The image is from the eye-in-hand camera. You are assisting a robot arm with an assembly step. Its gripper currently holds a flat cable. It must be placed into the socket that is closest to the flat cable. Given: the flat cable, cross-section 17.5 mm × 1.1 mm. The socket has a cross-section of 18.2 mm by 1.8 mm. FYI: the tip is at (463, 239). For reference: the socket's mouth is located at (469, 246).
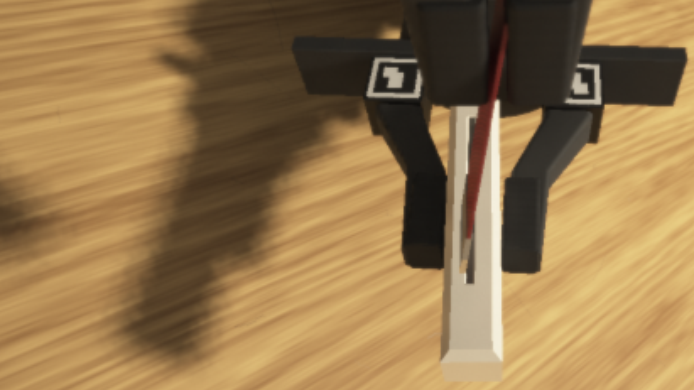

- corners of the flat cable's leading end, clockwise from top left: (460, 208), (466, 208), (465, 273), (459, 273)
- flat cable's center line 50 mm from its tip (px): (499, 24)
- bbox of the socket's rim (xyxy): [465, 213, 474, 283]
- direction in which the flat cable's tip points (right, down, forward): [-0.14, 0.76, 0.63]
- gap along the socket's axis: 21 mm
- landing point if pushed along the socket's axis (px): (467, 281)
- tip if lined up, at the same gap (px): (465, 201)
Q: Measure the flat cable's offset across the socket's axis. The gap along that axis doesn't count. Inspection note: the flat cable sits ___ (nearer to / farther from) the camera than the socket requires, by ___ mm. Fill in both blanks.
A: Nearer to, 9 mm
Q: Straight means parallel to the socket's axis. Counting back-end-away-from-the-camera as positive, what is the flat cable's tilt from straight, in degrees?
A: 13.5 degrees
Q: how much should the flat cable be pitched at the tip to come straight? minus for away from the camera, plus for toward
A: -13.5°
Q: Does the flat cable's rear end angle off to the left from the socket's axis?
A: no
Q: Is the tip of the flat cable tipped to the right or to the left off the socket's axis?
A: left
